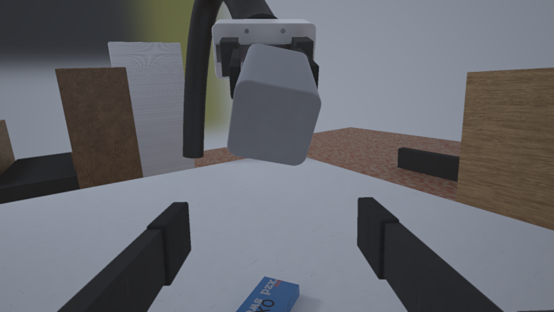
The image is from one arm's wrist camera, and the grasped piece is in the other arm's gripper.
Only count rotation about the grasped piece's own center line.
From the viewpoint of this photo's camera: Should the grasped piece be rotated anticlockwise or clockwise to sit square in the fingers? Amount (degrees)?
Anticlockwise, 11°
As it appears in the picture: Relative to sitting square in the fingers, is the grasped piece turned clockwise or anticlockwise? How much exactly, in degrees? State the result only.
Clockwise, 11°
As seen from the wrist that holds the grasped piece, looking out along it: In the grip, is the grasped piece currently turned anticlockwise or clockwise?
Anticlockwise
